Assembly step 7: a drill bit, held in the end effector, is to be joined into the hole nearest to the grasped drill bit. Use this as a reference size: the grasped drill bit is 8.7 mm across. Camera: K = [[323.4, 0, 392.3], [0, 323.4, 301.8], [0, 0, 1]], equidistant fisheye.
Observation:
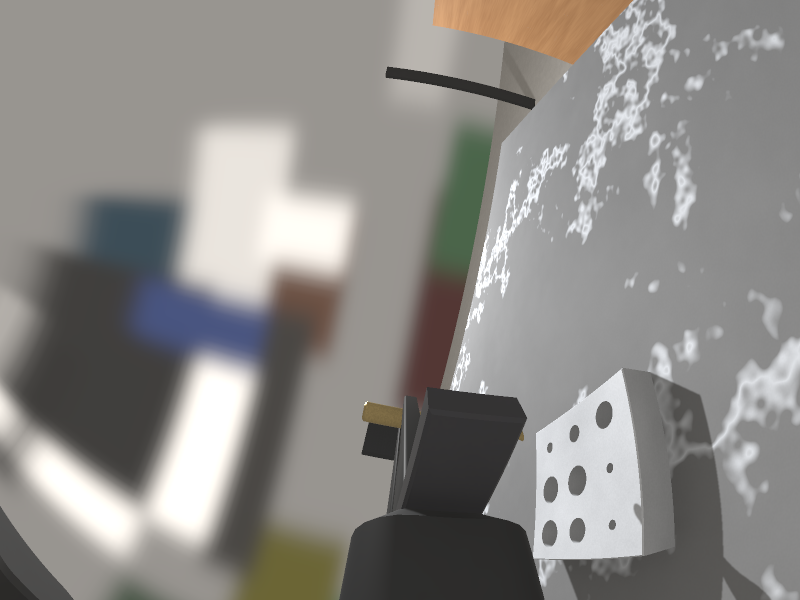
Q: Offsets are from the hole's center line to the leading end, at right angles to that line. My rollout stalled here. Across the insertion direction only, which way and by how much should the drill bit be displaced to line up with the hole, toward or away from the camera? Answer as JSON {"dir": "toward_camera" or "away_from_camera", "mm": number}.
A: {"dir": "away_from_camera", "mm": 3}
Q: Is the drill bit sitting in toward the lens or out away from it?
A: in
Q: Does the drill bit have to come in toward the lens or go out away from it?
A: out
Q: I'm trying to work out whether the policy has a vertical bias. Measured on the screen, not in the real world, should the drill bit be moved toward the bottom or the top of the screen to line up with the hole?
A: Top
